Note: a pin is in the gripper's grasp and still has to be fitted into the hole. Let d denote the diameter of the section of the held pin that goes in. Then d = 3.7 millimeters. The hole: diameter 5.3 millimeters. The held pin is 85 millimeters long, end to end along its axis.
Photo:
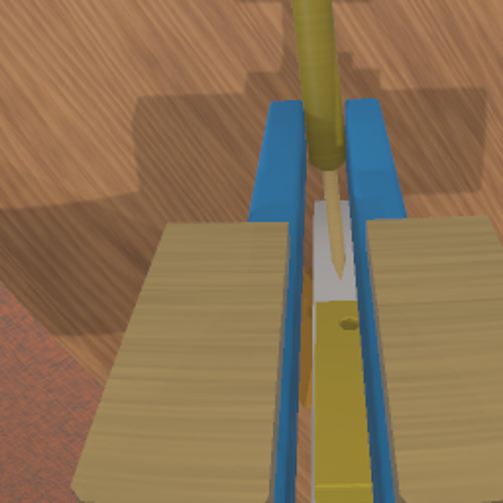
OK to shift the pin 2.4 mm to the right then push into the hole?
No. Swing the pin's back end 4.6 degrees to the right and 8.9 degrees toward the viewer, pivoting on its leading end. Then make that move, and guide it straight in.
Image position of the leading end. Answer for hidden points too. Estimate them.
x=340, y=279
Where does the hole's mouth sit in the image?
x=350, y=323
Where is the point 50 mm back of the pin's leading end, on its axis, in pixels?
x=320, y=87
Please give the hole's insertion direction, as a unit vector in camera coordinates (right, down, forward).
[0.03, 0.93, 0.35]
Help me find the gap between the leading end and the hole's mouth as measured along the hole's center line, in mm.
14.6 mm
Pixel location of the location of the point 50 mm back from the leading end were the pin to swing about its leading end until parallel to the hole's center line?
x=337, y=94
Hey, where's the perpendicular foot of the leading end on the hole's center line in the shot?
x=349, y=279
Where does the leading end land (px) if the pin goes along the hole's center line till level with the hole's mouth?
x=341, y=323
